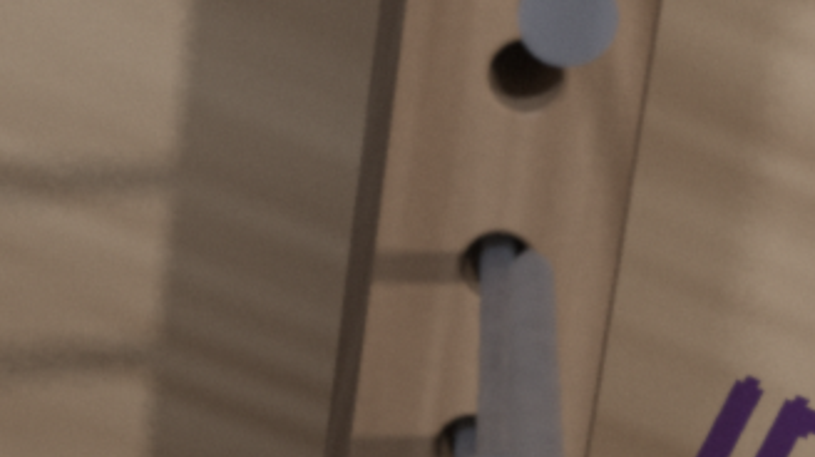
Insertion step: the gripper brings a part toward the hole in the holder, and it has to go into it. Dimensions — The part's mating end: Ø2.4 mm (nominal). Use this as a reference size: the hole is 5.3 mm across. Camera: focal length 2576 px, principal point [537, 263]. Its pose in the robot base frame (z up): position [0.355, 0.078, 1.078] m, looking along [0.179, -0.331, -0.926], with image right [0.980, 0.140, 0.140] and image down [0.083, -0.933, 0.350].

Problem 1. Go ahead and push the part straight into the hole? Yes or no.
Yes. It's lined up and straight, so guide it straight in.
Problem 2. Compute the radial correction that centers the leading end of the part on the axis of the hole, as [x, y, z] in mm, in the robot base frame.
[0.0, 0.0, 0.0]
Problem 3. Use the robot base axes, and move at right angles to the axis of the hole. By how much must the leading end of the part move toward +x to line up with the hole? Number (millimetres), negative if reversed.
0.0
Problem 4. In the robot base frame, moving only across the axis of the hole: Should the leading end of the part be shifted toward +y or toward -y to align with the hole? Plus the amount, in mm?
0.0 mm
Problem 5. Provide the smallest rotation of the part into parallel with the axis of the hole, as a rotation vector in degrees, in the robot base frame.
[0, 0, 0]
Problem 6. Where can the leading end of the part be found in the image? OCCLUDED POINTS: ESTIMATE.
[530, 252]
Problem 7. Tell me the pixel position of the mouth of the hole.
[525, 77]
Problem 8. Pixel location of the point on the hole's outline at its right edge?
[564, 76]
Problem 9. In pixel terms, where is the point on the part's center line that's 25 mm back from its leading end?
[536, 430]
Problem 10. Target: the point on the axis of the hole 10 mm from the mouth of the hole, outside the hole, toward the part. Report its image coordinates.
[526, 118]
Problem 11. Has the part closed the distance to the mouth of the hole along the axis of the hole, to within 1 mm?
No
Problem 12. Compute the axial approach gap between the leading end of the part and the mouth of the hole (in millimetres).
36.3 mm
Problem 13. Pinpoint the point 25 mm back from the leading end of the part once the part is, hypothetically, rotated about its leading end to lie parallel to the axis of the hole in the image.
[535, 430]
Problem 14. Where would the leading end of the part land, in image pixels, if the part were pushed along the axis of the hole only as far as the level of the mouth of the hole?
[525, 77]
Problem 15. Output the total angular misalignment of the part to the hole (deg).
0 degrees
